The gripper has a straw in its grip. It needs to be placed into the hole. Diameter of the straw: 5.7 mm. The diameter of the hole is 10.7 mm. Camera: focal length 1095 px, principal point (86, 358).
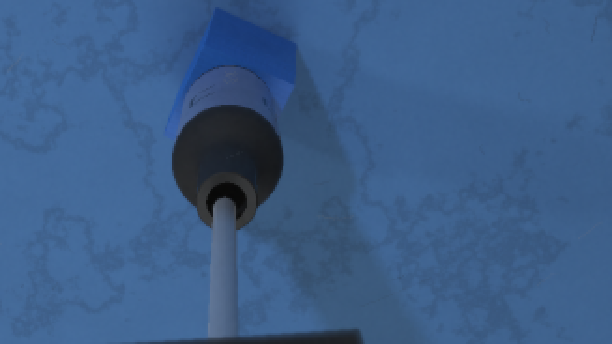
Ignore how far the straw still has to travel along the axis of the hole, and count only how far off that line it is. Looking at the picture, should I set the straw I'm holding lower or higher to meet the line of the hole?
higher
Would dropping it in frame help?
No
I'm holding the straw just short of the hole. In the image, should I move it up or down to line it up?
up
